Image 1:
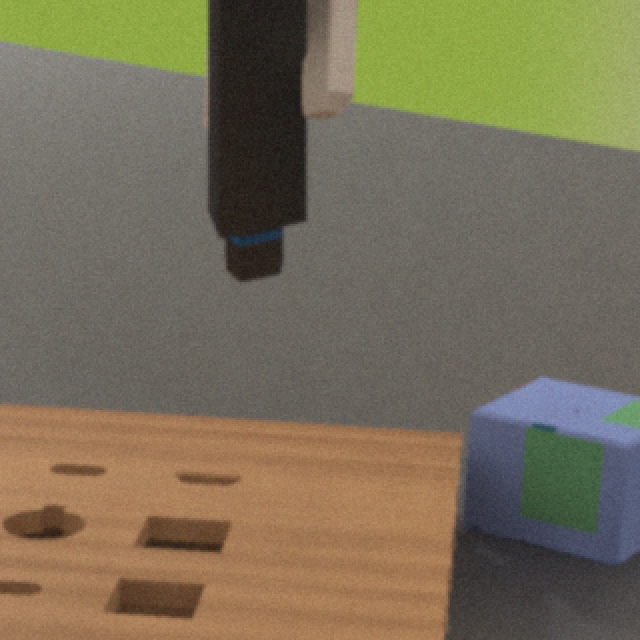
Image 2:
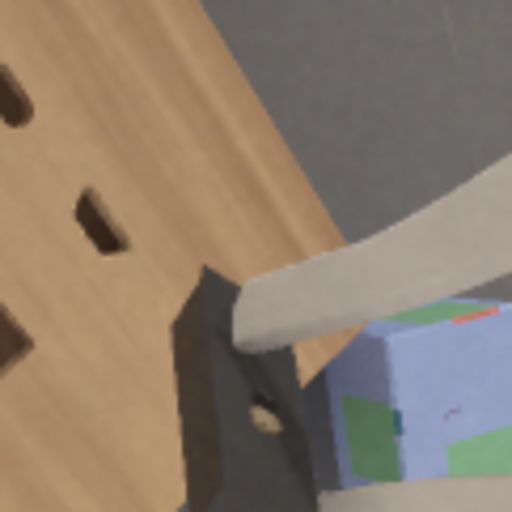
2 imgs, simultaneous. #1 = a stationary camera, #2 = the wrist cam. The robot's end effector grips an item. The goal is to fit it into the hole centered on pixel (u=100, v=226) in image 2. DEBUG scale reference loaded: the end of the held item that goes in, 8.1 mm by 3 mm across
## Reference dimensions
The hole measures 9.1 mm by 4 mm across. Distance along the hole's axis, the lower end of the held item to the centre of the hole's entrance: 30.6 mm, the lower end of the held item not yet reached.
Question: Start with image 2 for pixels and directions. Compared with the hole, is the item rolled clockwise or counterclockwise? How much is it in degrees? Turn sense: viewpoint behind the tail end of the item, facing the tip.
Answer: counterclockwise, 24°

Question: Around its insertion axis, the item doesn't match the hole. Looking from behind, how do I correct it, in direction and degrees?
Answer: Clockwise by 24°

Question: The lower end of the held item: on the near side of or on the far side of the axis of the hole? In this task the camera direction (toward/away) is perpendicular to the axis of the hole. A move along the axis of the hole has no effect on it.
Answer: far side

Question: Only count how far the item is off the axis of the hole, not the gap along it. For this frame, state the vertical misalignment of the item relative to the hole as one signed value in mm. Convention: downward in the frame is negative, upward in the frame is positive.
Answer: -6.4 mm

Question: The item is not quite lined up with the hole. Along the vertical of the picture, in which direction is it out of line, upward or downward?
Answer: Downward

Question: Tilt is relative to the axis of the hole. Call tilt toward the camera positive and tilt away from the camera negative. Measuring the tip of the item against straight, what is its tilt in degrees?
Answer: -23°

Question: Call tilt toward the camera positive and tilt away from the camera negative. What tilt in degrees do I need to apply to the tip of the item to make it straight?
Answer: +23°

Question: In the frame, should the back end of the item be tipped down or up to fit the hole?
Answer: up

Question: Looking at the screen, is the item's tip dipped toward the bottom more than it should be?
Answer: No
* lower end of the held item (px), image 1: [257, 271]
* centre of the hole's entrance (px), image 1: [208, 478]
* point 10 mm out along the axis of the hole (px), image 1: [209, 410]
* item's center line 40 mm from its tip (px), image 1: [257, 30]
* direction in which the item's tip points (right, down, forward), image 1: [-0.02, 0.63, 0.78]
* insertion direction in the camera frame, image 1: [-0.03, 0.94, 0.34]
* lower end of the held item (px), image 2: [226, 292]
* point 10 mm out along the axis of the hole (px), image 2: [132, 227]
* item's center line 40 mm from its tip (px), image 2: [250, 480]
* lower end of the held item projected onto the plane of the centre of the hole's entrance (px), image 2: [117, 281]
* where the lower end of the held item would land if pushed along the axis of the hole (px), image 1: [251, 487]

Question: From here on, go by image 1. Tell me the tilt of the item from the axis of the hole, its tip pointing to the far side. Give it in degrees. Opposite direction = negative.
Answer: 31

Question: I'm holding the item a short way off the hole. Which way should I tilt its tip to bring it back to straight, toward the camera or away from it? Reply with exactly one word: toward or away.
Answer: toward
